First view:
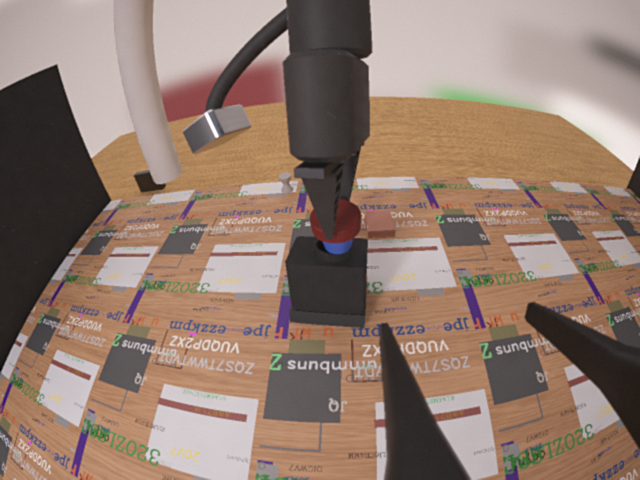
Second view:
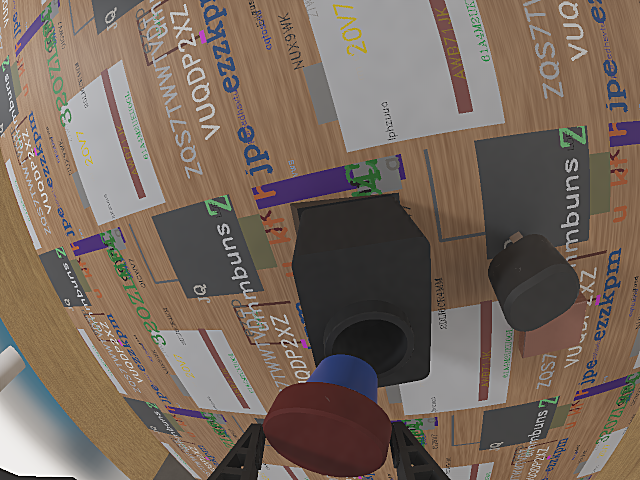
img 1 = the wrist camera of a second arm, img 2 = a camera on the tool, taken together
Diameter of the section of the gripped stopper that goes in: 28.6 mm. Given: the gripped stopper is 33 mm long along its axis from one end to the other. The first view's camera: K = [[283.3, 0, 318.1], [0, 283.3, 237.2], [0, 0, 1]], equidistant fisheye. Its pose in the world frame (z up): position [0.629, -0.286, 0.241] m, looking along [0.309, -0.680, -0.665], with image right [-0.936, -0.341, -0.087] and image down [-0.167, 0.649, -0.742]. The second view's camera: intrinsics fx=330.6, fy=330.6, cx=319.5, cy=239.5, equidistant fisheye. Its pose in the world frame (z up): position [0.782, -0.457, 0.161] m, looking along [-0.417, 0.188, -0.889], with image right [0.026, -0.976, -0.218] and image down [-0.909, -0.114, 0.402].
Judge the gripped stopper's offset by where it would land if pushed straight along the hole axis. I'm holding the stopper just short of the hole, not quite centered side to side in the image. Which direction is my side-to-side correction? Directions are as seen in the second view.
Rightward.

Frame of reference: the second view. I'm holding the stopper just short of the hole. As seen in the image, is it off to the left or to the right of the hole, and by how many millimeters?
To the left, 9.9 mm

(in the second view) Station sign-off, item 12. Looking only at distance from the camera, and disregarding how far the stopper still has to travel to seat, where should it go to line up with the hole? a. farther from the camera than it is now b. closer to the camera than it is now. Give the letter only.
b

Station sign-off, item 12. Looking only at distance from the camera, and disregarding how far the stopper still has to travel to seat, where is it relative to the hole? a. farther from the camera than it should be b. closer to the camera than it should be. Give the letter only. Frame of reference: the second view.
a

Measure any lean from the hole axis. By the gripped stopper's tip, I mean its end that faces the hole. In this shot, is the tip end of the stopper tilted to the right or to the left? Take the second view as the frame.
It's tilted to the right.

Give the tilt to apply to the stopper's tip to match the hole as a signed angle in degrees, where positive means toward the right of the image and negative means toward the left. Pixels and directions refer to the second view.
-17°
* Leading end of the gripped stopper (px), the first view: (338, 243)
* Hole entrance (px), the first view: (332, 243)
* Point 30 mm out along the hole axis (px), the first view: (331, 213)
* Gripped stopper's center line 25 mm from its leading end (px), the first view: (336, 222)
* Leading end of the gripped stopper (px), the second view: (347, 376)
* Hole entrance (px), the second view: (370, 349)
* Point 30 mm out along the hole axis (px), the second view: (380, 411)
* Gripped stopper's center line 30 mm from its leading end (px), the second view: (324, 441)
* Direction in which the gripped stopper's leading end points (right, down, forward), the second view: [0.29, -0.39, 0.87]
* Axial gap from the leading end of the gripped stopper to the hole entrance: 6.4 mm
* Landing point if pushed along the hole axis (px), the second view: (346, 365)
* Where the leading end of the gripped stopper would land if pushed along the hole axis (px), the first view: (338, 250)

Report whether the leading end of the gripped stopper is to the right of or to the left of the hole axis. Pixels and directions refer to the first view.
Right

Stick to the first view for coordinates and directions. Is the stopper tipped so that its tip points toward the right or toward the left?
Its tip points toward the right.
